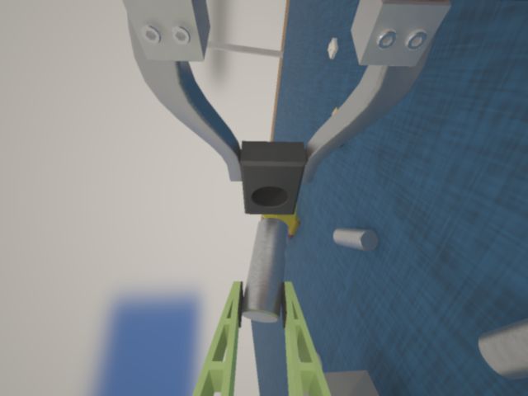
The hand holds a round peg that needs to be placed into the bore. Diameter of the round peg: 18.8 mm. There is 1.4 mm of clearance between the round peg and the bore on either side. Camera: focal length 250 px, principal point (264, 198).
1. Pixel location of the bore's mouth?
(270, 197)
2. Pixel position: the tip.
(273, 226)
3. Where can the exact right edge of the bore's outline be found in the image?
(288, 197)
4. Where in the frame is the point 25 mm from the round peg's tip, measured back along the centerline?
(267, 265)
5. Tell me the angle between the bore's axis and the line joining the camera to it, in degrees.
56
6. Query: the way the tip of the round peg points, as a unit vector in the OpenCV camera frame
[0.15, -0.77, 0.62]
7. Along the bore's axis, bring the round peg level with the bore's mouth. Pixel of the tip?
(273, 207)
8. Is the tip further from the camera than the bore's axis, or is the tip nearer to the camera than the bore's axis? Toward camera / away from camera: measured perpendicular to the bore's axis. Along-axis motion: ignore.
further
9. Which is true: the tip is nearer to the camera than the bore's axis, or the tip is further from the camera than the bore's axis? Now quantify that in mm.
10.7 mm further
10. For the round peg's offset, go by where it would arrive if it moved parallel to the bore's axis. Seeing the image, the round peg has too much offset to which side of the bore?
The right
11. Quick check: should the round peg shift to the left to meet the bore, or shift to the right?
It should shift to the left.
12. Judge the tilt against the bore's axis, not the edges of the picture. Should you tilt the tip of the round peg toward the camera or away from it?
toward
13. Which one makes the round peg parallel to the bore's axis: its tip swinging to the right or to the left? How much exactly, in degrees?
8 deg left
